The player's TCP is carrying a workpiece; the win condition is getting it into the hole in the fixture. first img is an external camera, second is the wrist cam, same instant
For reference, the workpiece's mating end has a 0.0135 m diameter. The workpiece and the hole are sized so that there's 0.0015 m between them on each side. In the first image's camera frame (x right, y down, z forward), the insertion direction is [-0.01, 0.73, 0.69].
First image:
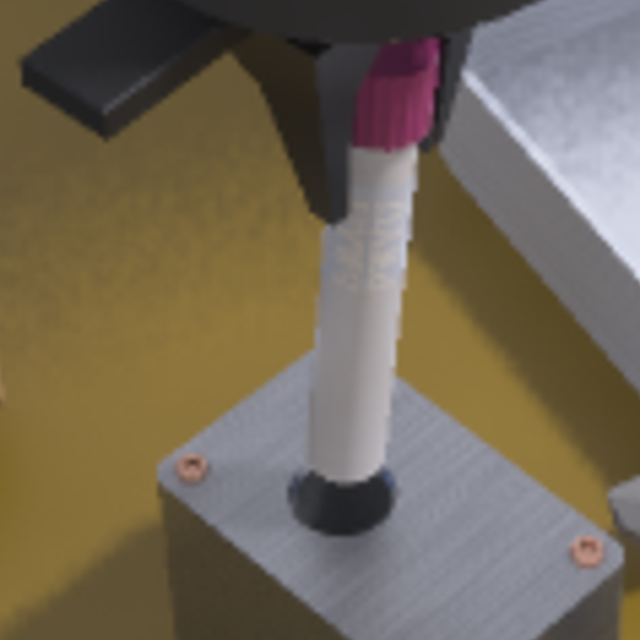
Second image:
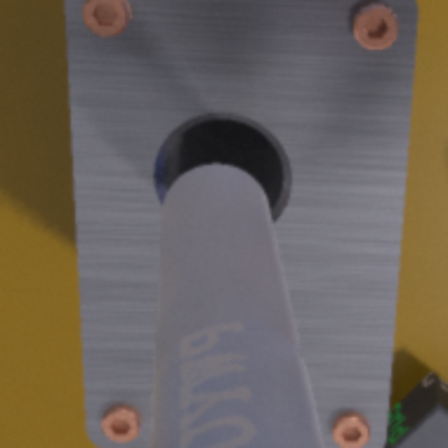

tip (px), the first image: (344, 458)
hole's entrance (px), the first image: (342, 493)
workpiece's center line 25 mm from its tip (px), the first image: (355, 348)
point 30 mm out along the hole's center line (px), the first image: (336, 377)
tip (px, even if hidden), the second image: (215, 211)
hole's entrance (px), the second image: (223, 179)
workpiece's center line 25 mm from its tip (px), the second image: (223, 298)
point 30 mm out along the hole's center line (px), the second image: (194, 271)
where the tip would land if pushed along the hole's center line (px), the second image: (223, 185)
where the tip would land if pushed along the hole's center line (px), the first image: (346, 495)
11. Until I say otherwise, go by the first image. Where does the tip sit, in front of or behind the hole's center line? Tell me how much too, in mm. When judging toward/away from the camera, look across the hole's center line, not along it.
1 mm in front
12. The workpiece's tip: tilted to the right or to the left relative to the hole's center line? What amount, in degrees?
6.0 degrees left
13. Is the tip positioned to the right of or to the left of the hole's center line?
right
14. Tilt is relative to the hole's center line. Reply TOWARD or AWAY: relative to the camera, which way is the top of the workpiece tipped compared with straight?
AWAY
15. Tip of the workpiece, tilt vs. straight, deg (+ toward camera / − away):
5.6°
